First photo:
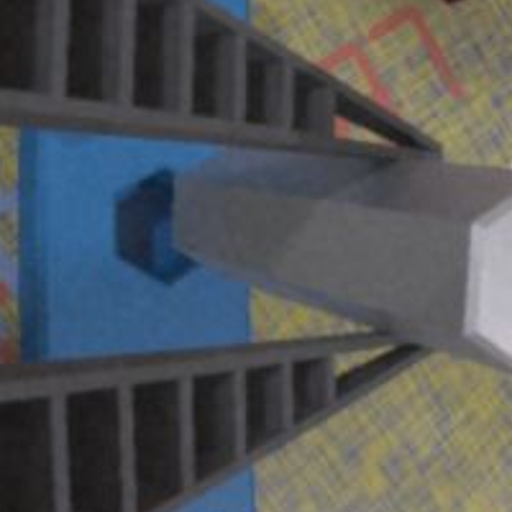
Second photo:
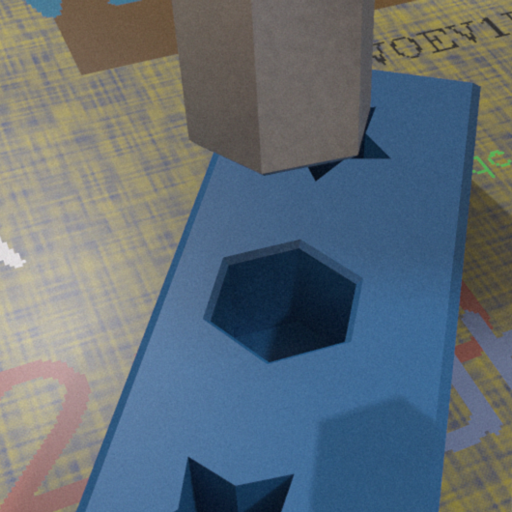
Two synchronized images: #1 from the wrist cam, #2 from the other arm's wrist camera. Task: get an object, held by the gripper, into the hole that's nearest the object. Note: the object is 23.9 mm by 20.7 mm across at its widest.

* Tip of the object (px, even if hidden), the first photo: (223, 211)
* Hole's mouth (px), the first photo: (165, 224)
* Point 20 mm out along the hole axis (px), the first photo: (198, 220)
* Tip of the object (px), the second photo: (282, 129)
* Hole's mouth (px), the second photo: (284, 298)
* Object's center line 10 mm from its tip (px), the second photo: (279, 52)
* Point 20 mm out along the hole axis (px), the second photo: (284, 202)
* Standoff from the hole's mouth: 33.0 mm
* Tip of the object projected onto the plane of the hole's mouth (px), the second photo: (283, 302)
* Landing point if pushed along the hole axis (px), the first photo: (165, 219)
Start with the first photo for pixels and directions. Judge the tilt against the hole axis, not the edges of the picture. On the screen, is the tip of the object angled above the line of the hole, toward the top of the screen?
Yes
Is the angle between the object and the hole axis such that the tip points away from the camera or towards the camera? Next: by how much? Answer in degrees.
2 degrees towards
